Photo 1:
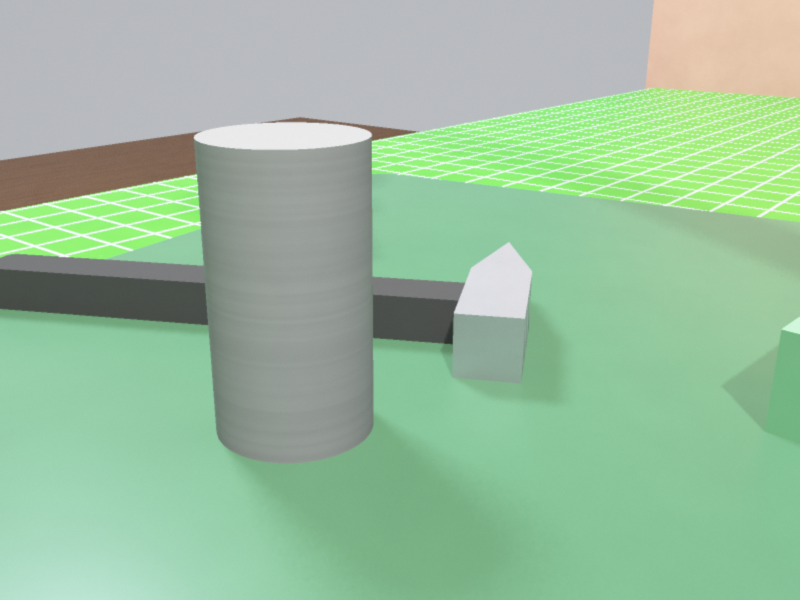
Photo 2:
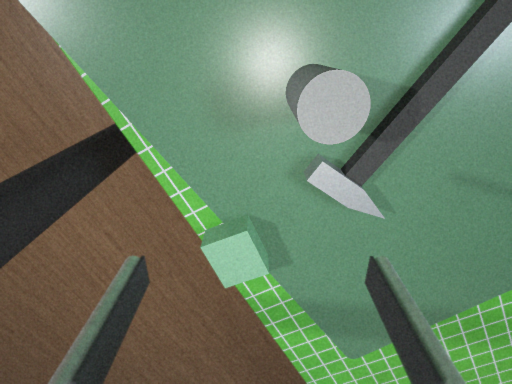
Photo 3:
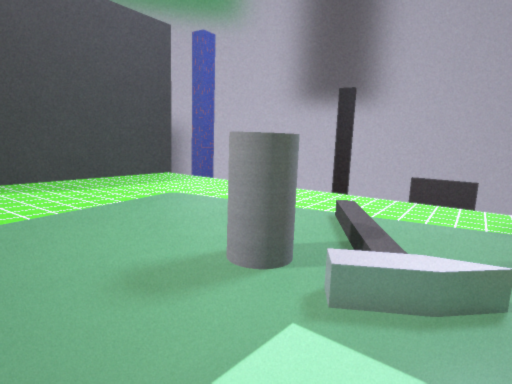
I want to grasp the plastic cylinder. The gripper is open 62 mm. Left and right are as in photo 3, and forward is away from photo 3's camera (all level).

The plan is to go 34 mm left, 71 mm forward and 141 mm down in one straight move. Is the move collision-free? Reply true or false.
true
